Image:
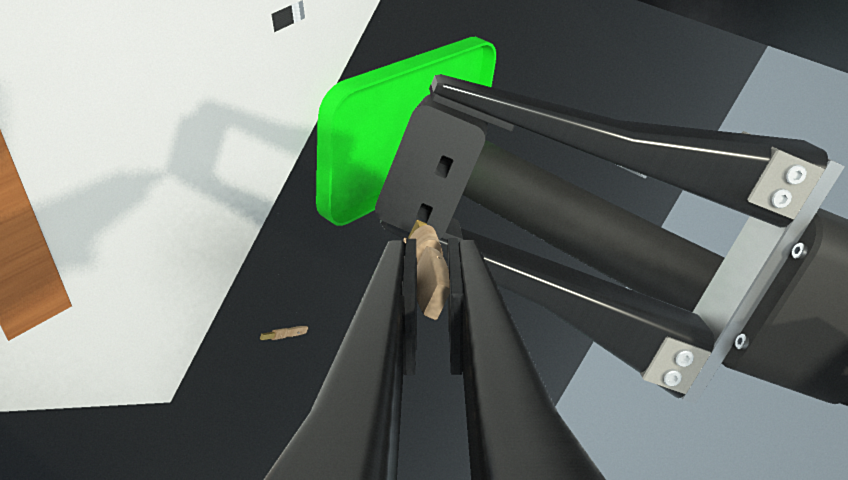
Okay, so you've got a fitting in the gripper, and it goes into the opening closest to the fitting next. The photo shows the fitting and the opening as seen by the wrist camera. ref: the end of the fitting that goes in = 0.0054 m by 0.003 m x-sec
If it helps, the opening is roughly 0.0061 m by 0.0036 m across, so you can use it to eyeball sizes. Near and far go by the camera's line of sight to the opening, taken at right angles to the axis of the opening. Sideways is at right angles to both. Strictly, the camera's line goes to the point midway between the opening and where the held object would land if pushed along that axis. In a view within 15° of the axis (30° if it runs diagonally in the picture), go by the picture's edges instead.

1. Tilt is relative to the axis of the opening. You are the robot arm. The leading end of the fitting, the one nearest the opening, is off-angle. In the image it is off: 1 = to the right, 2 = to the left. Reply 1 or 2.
2
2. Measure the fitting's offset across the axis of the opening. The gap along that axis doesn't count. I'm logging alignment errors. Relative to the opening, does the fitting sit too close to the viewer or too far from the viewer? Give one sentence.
It sits too close to the viewer.
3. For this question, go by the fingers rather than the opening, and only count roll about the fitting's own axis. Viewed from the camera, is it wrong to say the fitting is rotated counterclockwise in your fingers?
Yes
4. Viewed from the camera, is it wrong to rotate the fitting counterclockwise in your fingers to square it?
No
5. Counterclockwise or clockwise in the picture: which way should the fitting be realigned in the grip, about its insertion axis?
counterclockwise
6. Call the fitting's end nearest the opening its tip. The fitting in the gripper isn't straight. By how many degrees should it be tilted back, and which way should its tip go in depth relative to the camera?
9°, tip toward the camera
